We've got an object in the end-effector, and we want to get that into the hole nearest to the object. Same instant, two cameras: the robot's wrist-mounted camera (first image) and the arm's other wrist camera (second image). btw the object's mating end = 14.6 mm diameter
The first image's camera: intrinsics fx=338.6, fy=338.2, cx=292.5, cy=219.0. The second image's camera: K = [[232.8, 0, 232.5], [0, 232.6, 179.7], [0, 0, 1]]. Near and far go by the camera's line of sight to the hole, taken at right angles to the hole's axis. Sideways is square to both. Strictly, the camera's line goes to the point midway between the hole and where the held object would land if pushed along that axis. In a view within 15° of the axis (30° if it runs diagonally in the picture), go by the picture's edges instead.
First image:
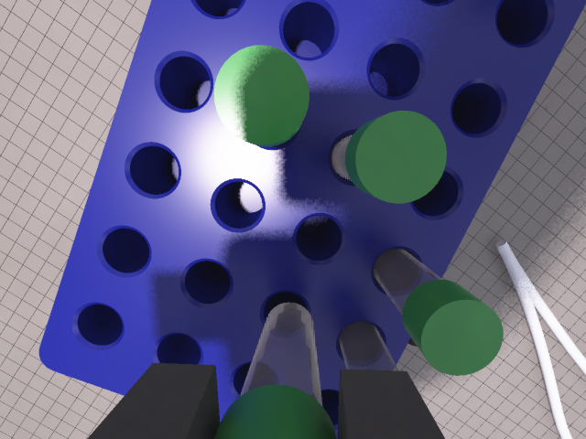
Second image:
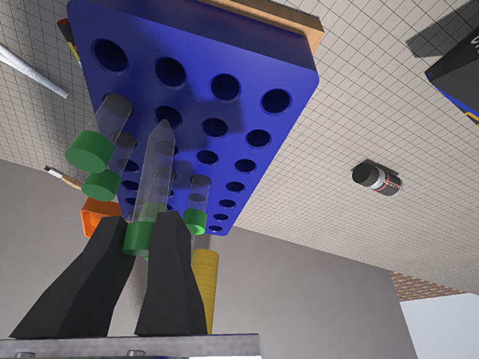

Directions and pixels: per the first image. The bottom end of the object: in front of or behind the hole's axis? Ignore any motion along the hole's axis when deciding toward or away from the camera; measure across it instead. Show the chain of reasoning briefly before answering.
The first image: tip at (290, 313), hole at (285, 314)
The second image: tip at (165, 121), hole at (168, 118)
Let g be the gap along the axis, d the offset away from the first image's camera, and s the offset to the right in the first image
s ≈ 1.8 mm
In the first image it looks -0.2 mm out along the axis: 0.44 g + 0.9 d - 0.02 s = -0.2
In the second image it looks 2.3 mm out along the axis: 0.67 g - 0.6 d + 0.43 s = 2.3
Solving: g = 1.5 mm, d = -0.9 mm
=> In front
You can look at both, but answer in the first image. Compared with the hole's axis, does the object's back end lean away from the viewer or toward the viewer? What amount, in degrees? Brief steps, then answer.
If it were straight, the object would be seen about 26° from end-on
It's seen about 16° from end-on
Its back end leans 26 - 16 = 10° toward the viewer, so its tip points away from the viewer
=> Toward, 10°
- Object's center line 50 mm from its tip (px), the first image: (282, 390)
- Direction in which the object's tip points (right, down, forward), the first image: [0.03, -0.01, 1.00]
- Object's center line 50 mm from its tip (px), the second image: (152, 197)
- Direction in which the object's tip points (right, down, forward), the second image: [-0.01, -0.89, 0.46]
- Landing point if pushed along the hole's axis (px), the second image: (165, 119)
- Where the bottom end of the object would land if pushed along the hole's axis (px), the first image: (290, 311)
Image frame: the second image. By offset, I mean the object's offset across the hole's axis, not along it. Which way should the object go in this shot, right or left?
It should go right.
